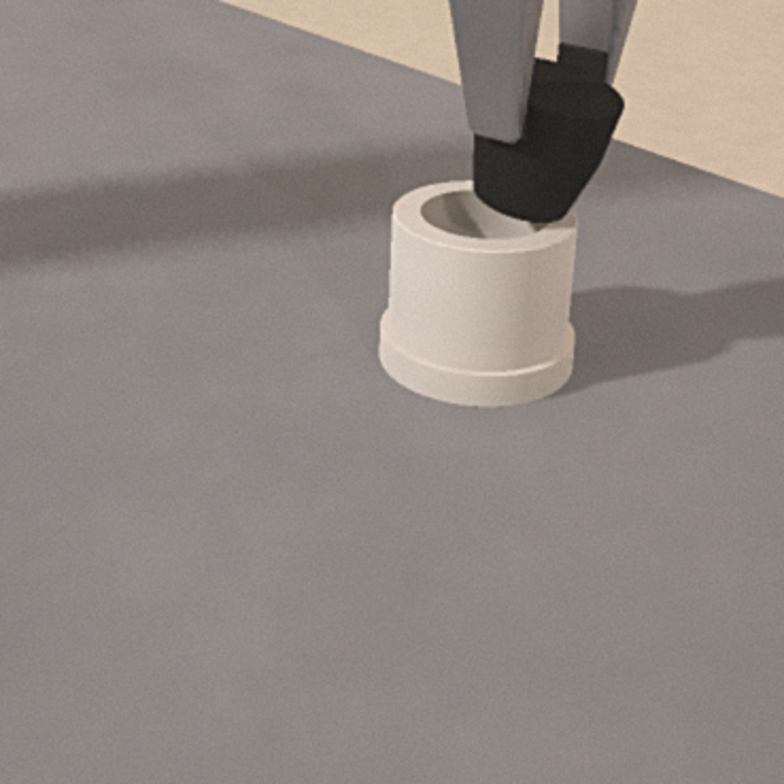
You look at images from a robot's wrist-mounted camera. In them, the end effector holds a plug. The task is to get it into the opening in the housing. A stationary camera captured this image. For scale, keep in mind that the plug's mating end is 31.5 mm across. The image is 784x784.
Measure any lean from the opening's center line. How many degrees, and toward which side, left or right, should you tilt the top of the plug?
12 degrees, left

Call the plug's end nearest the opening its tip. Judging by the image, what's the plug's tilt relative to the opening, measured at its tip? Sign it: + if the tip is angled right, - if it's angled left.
-12°

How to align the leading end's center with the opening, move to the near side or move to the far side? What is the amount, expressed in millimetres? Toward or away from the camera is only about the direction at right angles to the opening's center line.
2.6 mm to the near side

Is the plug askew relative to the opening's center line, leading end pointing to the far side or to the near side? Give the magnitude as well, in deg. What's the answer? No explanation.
5 degrees to the far side

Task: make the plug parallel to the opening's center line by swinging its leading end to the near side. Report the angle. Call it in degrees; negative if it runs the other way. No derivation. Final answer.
+5
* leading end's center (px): (520, 197)
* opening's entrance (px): (484, 213)
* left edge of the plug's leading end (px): (472, 185)
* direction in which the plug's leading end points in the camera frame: [-0.21, 0.86, 0.46]
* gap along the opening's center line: 3.8 mm
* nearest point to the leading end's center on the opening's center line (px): (485, 199)
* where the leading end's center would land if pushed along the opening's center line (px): (518, 211)
